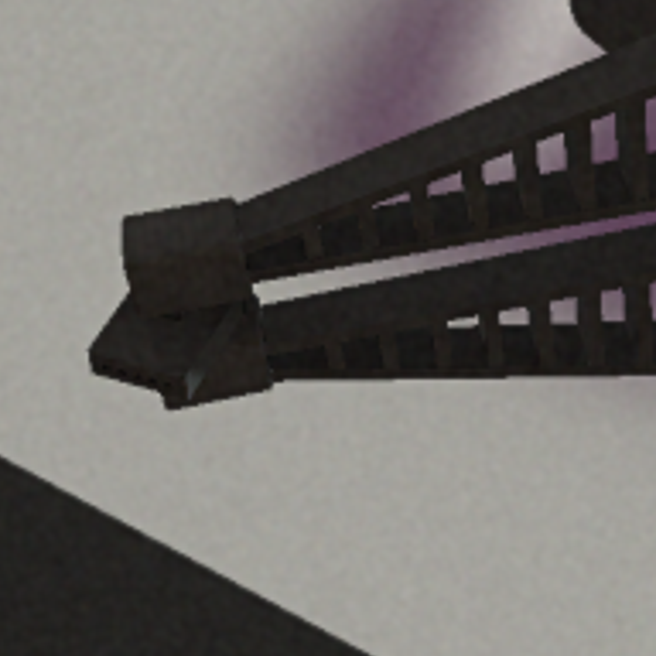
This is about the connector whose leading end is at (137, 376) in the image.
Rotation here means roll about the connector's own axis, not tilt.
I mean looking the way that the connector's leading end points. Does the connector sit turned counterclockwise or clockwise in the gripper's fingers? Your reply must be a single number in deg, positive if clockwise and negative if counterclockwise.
-8
